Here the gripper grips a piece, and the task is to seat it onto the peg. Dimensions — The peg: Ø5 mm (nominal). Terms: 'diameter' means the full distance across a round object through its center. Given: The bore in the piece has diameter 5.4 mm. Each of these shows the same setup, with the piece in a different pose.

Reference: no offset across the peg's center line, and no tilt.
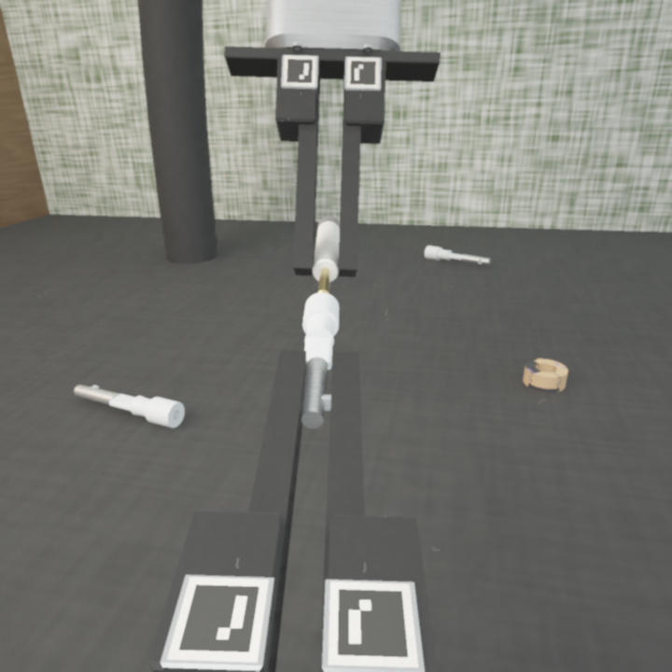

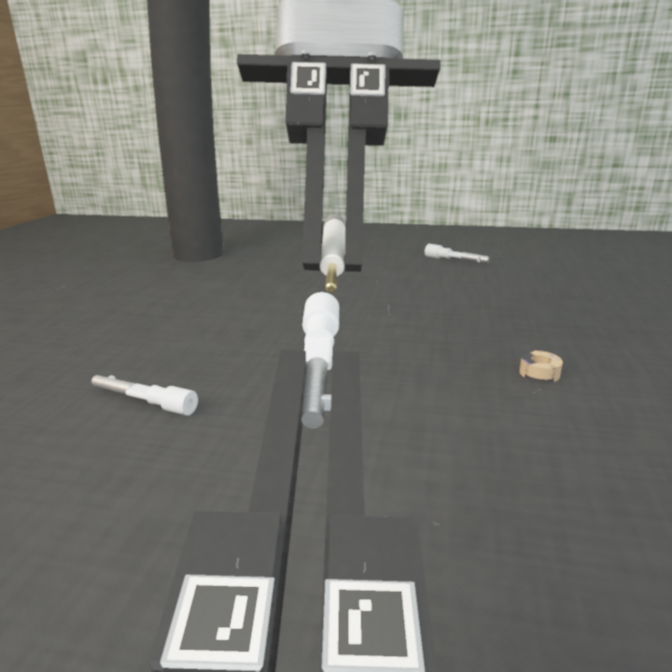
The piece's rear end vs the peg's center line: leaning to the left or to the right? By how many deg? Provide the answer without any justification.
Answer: 0 degrees
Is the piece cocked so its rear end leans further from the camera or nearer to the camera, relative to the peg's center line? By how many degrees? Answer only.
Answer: 0 degrees

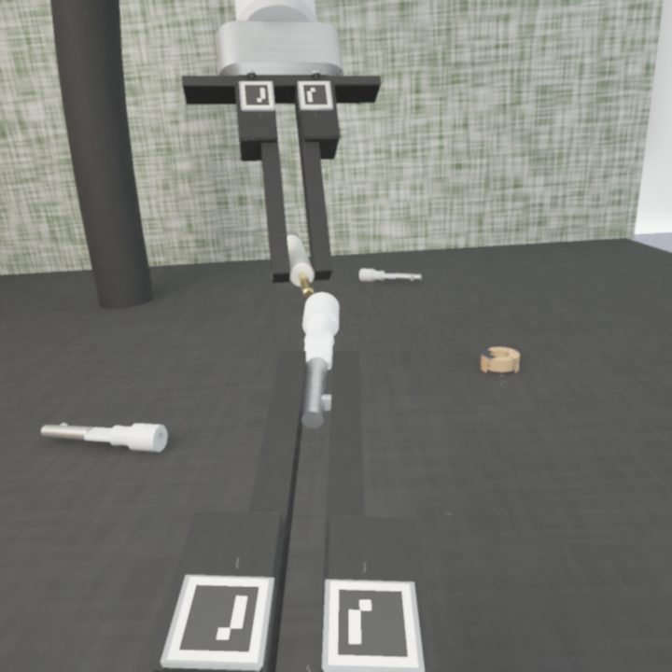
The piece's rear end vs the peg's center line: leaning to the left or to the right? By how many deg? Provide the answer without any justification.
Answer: left, 12 degrees
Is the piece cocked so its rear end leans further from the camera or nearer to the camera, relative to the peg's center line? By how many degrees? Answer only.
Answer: further, 2 degrees

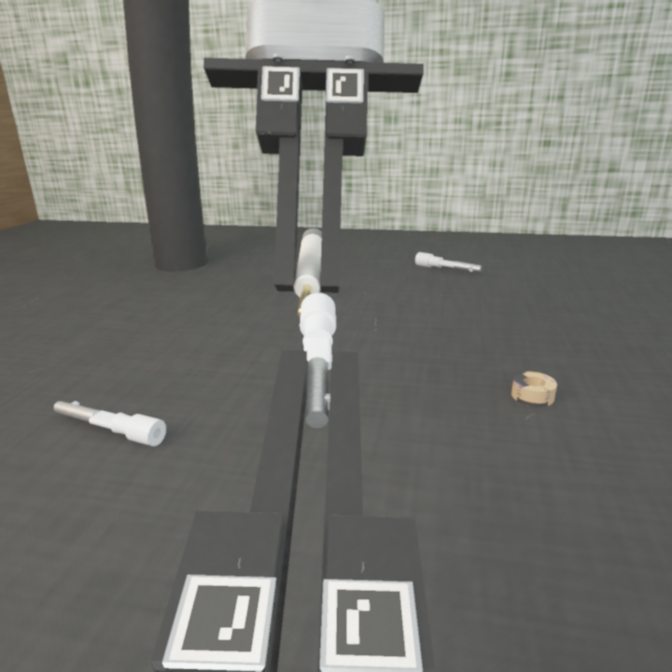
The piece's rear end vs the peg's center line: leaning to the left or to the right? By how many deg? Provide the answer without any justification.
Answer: right, 2 degrees
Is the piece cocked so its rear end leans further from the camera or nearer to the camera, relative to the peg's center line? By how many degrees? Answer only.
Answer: nearer, 1 degree

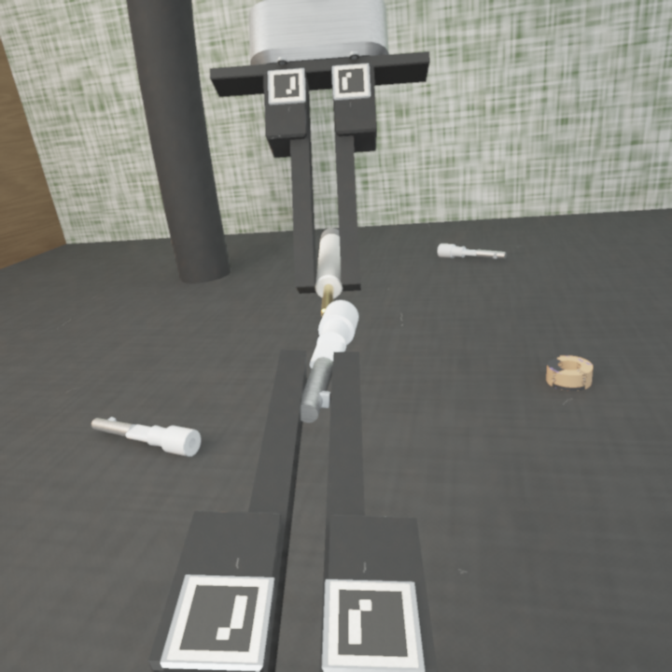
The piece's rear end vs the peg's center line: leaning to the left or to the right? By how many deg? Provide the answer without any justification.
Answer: left, 8 degrees
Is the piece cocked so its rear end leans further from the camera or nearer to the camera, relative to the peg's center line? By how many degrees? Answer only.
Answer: nearer, 4 degrees

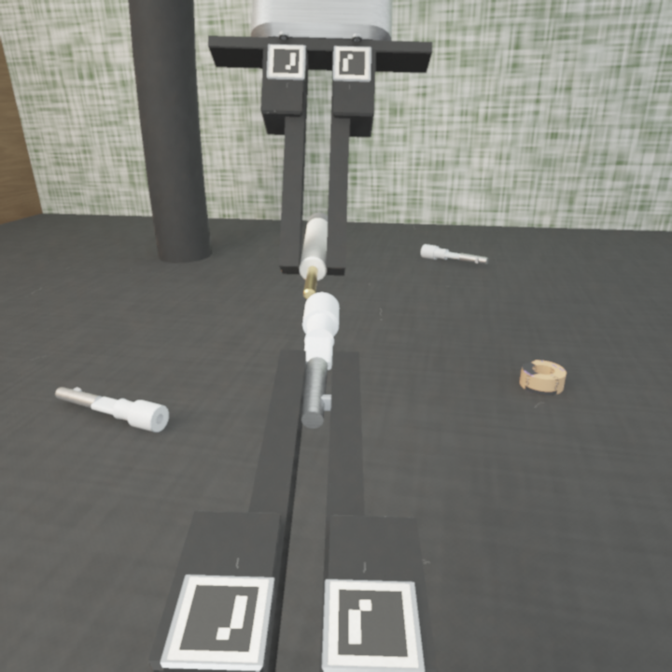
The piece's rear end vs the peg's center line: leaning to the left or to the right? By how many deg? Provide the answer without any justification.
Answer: 0 degrees
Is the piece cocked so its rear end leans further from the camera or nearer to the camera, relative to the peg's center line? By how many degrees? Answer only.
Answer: 0 degrees

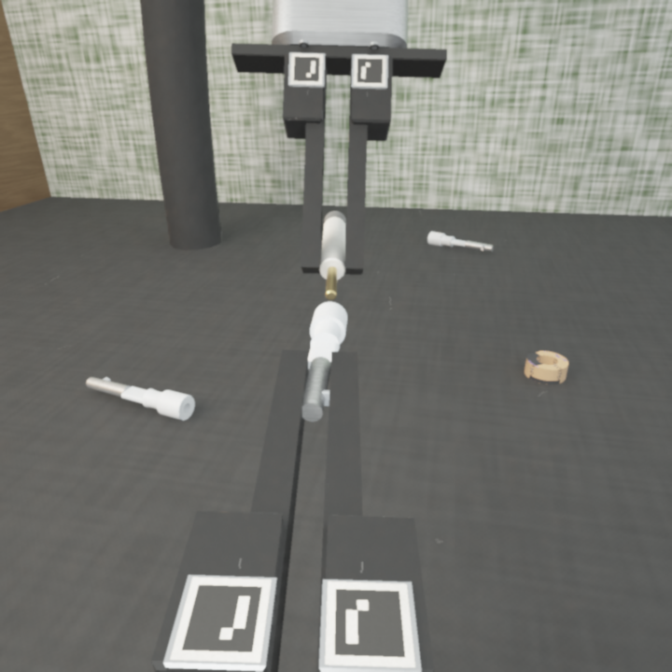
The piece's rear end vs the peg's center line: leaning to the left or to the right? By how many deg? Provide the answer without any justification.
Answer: left, 3 degrees
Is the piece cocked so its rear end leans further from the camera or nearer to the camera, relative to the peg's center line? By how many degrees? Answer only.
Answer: nearer, 8 degrees

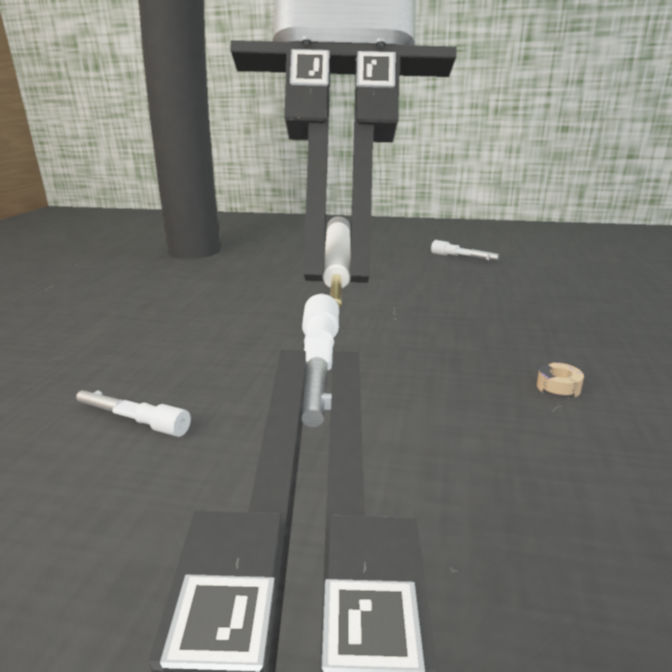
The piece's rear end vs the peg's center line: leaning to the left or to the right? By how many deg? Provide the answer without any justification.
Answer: 0 degrees
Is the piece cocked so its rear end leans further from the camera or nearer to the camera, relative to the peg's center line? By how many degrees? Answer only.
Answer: nearer, 3 degrees
